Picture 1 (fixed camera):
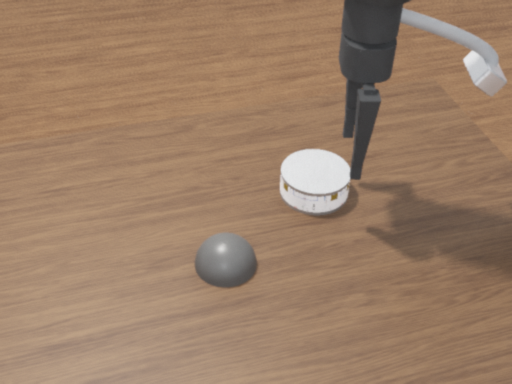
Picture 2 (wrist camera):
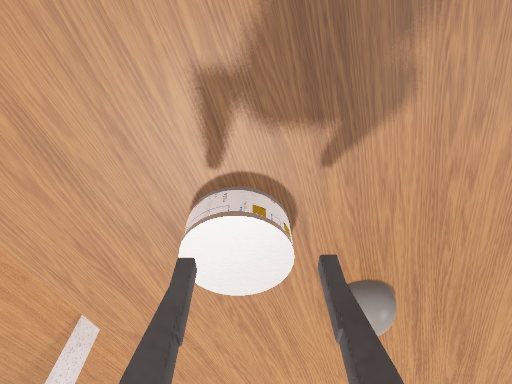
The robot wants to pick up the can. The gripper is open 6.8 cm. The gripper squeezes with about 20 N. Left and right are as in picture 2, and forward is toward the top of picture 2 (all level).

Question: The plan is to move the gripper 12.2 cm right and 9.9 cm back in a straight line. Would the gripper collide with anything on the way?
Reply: No.
